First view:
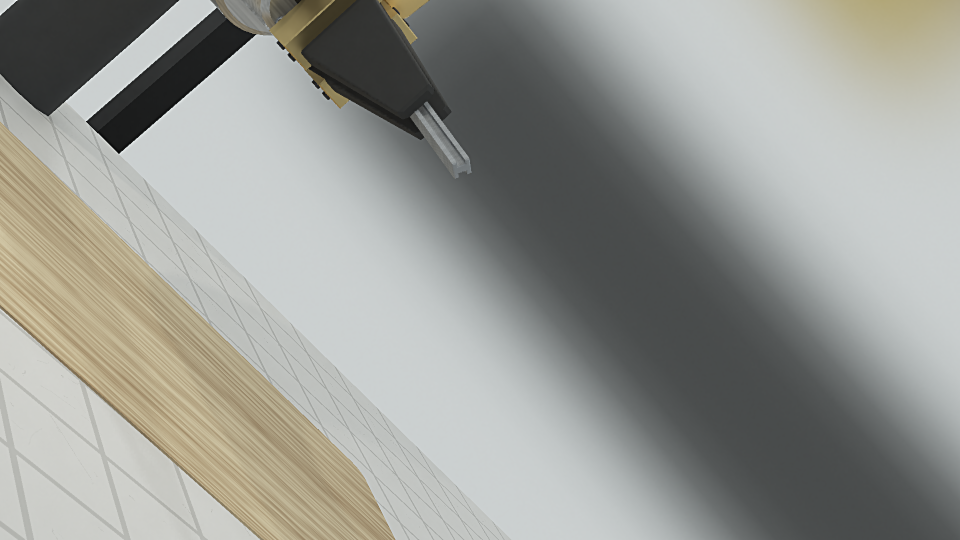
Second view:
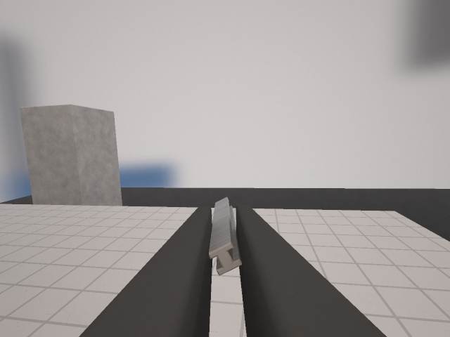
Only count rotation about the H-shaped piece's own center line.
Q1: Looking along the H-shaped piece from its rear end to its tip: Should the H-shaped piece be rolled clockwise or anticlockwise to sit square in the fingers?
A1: Clockwise
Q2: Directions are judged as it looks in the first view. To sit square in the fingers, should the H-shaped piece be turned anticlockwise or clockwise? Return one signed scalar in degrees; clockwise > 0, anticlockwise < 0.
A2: -25
